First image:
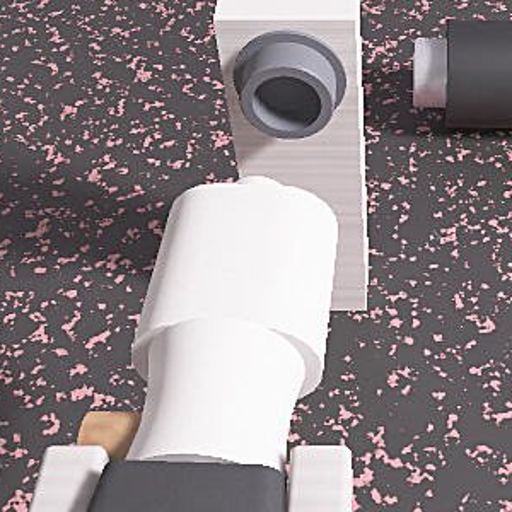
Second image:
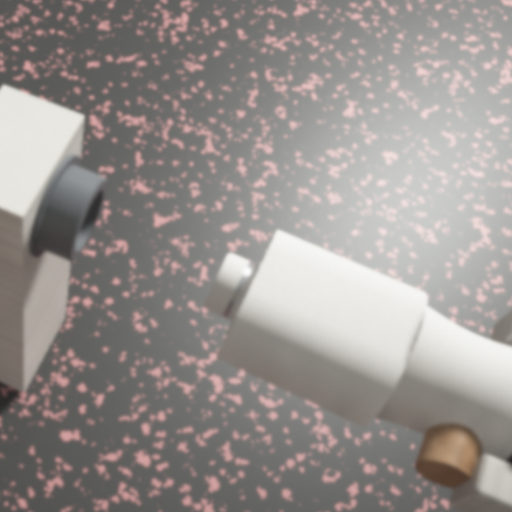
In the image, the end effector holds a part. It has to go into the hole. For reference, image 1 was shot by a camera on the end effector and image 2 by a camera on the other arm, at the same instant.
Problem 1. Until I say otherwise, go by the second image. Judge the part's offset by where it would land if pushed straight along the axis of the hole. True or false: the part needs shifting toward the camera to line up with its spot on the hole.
False
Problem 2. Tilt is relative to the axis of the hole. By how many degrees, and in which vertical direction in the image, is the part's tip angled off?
2° up
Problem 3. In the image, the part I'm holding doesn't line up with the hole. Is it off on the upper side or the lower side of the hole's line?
lower
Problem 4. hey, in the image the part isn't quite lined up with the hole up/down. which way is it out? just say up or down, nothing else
down
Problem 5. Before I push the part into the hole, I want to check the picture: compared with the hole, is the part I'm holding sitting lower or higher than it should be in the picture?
lower
